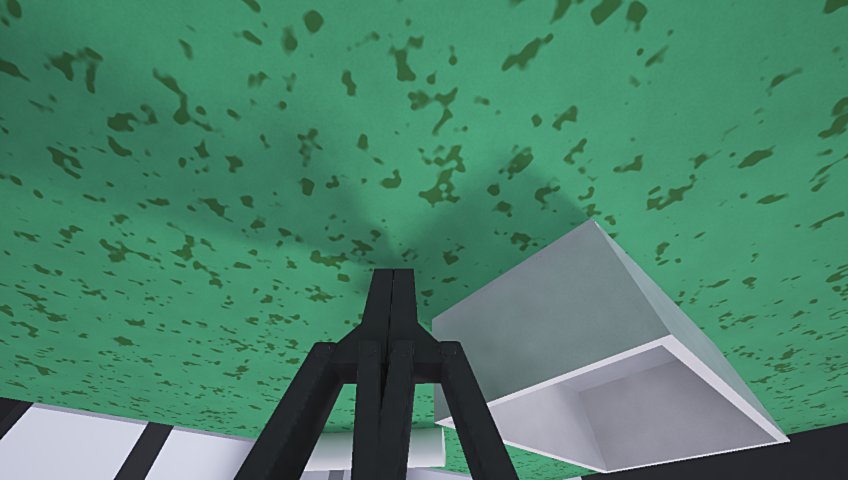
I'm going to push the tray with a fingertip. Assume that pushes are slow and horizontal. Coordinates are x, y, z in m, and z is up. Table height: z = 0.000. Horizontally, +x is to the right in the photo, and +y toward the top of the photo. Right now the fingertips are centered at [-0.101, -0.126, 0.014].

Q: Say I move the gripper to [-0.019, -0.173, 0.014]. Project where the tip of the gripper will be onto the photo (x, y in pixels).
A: [555, 340]

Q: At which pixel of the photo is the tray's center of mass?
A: [594, 364]

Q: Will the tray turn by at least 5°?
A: No.

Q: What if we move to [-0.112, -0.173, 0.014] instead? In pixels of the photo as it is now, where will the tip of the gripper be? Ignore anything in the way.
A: [380, 340]

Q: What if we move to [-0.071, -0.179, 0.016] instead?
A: [456, 351]

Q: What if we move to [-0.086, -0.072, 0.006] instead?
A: [433, 156]
